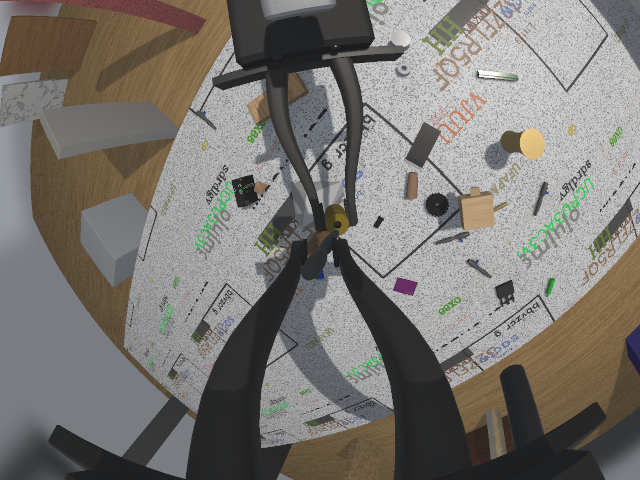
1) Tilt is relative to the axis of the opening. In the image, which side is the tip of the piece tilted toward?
Right
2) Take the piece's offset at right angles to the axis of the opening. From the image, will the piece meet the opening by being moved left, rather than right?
No
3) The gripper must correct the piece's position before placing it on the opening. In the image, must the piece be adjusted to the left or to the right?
To the right
